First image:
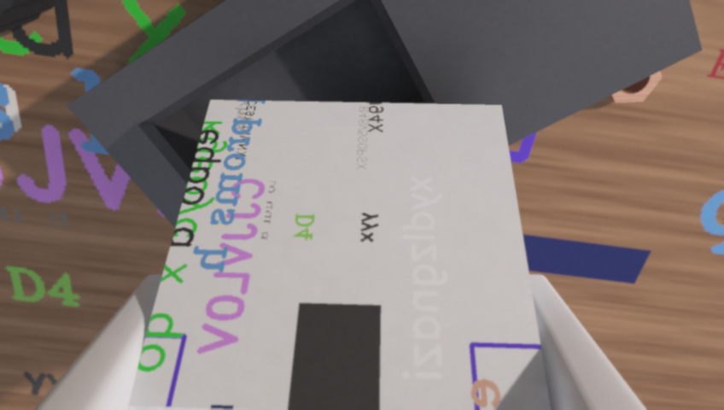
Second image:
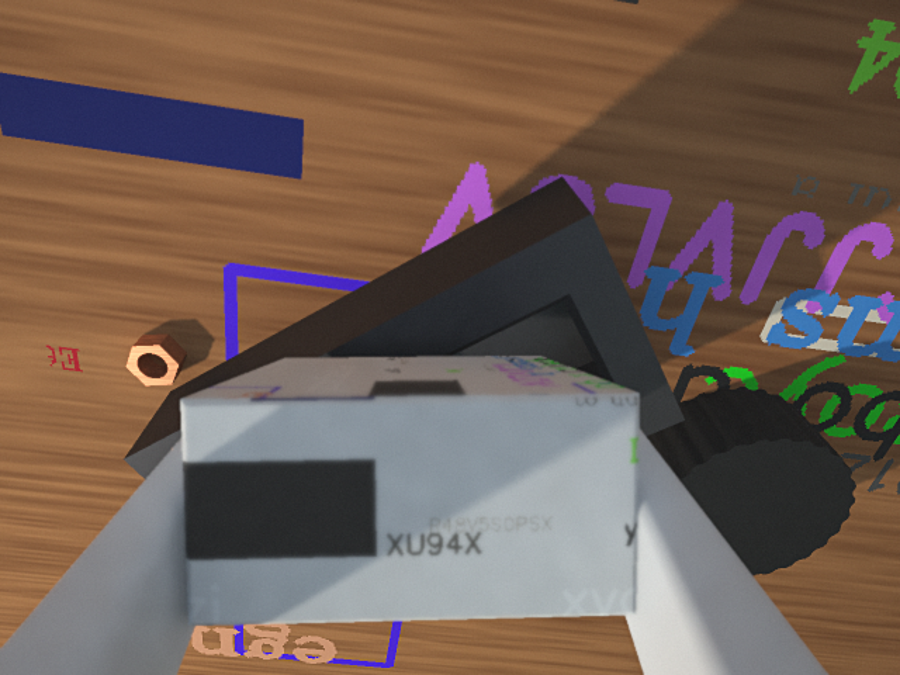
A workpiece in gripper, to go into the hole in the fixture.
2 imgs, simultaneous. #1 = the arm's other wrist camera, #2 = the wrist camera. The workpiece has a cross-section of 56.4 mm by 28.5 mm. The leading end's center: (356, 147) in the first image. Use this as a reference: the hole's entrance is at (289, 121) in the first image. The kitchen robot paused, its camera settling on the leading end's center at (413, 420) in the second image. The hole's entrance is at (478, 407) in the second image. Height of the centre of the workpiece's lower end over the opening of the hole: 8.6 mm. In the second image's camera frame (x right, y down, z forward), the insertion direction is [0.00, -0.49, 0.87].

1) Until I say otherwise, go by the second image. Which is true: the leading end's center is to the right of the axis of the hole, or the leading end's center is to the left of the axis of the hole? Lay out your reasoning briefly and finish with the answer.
Leading end at (413, 420), hole at (478, 407)
Gap along the axis ≈ 8.6 mm
Pushed straight in, it lands at (414, 398)
Its miss has a component of 63.6 px to the left
Scale that way ≈ 4.21 px/mm
Offset = 63.6 / 4.21 = 15.1 mm
=> left
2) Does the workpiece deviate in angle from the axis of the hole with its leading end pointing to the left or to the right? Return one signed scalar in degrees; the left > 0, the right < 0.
+3
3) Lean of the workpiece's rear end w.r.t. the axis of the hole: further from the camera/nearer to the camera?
nearer
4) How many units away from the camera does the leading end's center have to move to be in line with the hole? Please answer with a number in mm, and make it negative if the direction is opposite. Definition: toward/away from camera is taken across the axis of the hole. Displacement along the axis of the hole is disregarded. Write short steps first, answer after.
The second image: leading end at (413, 420), hole at (478, 407)
The first image: leading end at (356, 147), hole at (289, 121)
Let g be the gap along the axis, d the offset away from the second image's camera, and s the offset to the right in the second image
s ≈ -15.1 mm
In the second image it looks 1.2 mm out along the axis: 0.59 g + 0.81 d + 0.07 s = 1.2
In the first image it looks 0.5 mm out along the axis: 0.37 g - 0.85 d + 0.37 s = 0.5
Solving: g = 8.5 mm, d = -3.4 mm
=> +3.4
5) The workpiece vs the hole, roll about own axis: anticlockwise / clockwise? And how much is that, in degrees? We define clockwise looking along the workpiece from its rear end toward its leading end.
clockwise, 30°
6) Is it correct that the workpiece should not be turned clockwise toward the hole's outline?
Yes
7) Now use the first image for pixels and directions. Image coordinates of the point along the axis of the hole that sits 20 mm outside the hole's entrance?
(277, 158)
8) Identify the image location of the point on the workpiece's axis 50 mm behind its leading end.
(344, 381)
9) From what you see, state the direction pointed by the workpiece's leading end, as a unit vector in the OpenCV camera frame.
[0.03, -0.83, 0.56]
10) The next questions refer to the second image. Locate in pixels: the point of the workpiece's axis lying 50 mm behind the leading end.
(413, 489)
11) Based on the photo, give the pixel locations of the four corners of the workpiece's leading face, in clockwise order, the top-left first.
(288, 361), (535, 358), (535, 477), (291, 481)
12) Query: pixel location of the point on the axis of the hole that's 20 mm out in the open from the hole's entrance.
(485, 463)
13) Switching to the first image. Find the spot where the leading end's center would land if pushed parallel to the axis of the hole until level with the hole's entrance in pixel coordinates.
(356, 132)
